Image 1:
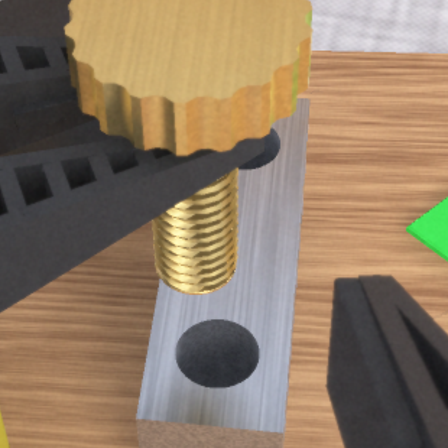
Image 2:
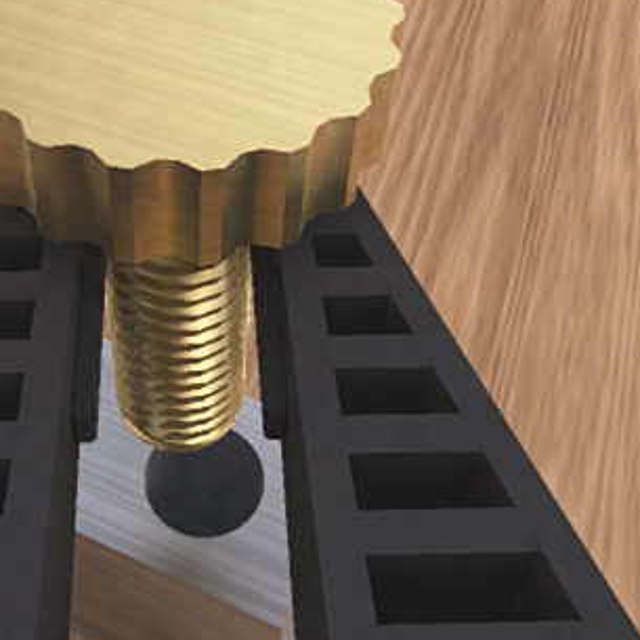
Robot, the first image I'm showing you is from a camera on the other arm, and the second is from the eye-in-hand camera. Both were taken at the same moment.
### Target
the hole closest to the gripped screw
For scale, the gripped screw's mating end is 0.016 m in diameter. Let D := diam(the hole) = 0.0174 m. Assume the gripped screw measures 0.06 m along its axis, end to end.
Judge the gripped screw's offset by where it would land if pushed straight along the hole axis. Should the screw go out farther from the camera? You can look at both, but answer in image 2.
Yes
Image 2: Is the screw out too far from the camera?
No
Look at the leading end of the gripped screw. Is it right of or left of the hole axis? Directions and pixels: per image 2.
left
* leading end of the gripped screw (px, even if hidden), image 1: [196, 264]
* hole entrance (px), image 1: [217, 353]
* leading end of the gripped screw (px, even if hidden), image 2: [179, 396]
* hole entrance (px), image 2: [204, 478]
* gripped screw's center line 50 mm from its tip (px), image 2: [177, 96]
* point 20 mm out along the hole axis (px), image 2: [206, 402]
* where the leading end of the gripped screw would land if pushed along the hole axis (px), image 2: [180, 497]
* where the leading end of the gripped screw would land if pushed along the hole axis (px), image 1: [199, 344]
